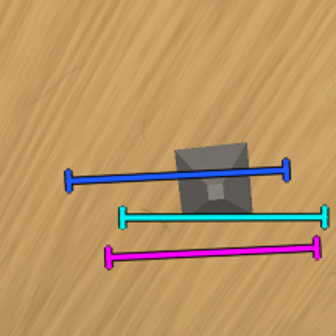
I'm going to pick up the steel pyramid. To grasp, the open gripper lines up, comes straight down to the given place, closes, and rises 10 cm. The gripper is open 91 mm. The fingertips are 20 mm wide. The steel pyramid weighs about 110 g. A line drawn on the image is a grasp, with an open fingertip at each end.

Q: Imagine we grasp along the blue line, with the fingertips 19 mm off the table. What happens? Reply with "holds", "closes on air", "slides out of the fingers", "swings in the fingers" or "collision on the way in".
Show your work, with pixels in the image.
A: Open fingertips: [68, 181] and [286, 170]
Way in: clear.
The fingers overlap it by 14 mm from their tips.
Width at the pads: 17 mm
Once gripped, the pads press on it about 20° from head-on.
Weight: about 110 g
Center of mass: [214, 185], 3 mm horizontally from the middle of where it's gripped
The pads can hold that.
Answer: holds
